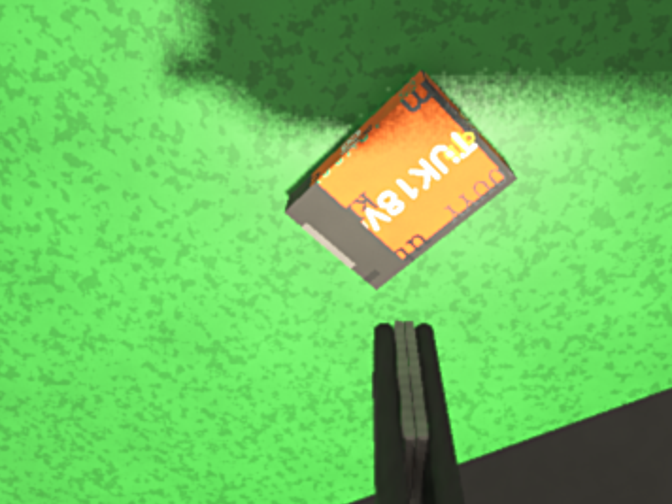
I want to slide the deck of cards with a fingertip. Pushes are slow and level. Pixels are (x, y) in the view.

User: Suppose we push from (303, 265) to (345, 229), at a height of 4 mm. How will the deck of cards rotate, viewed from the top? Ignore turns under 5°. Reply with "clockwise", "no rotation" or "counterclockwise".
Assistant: no rotation
